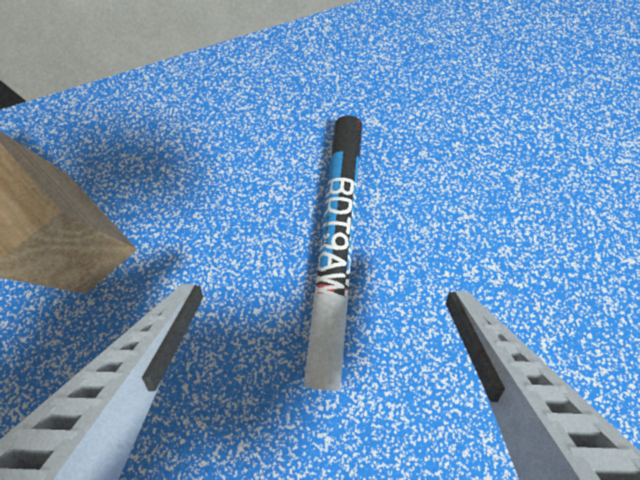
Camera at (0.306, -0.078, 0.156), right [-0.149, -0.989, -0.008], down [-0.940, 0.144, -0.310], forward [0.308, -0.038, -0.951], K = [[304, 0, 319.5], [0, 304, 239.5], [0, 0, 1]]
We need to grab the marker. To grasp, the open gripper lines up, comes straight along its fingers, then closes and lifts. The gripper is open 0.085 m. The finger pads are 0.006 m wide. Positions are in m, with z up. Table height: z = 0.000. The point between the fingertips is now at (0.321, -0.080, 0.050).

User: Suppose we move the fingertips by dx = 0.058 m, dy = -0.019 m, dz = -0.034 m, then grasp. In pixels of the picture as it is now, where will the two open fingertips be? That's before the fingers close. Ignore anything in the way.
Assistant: (260, 184) and (424, 187)

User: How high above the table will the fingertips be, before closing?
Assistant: 0.015 m

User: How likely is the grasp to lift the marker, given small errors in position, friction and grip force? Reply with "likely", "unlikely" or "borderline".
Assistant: unlikely

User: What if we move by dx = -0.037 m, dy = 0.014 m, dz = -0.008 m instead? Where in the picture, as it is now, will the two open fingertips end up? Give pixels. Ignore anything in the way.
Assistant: (174, 410) and (427, 418)

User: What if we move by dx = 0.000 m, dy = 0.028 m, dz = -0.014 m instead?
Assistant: (142, 307) and (360, 313)

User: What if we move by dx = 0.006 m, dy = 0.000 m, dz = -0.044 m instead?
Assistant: (235, 291) and (408, 296)

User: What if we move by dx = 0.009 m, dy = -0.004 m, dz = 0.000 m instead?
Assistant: (214, 265) and (451, 271)

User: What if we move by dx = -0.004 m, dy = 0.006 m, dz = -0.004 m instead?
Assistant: (192, 304) and (429, 311)

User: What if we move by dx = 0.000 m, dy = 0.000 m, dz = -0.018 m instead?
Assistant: (219, 297) and (429, 303)

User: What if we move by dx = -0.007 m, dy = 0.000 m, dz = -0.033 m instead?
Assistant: (231, 317) and (423, 323)
